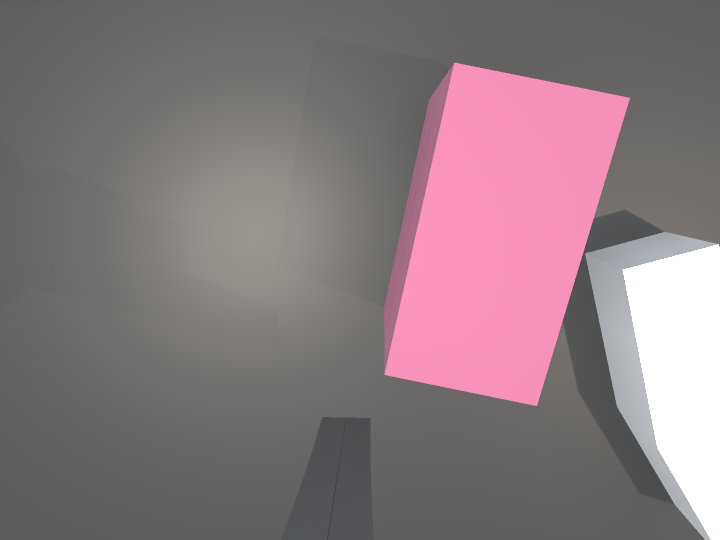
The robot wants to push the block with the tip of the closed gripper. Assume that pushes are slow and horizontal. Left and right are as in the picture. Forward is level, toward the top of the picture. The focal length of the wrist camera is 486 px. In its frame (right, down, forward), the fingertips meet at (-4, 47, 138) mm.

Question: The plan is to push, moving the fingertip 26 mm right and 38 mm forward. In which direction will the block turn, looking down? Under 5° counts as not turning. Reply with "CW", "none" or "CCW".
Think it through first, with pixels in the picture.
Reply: The push goes from (347, 435) to (445, 307).
In the picture, it goes mostly up.
The center of mass is at (474, 229). Projected to the push's height, it's at (492, 242).
The push's line passes through the center of mass.
Pushing up, through the center of mass, slides it with almost no turn.
Answer: none

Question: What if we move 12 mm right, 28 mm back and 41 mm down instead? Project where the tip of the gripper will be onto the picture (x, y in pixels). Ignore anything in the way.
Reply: (386, 444)

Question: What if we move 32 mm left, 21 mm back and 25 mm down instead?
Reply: (260, 450)

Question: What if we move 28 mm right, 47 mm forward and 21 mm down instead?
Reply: (444, 259)
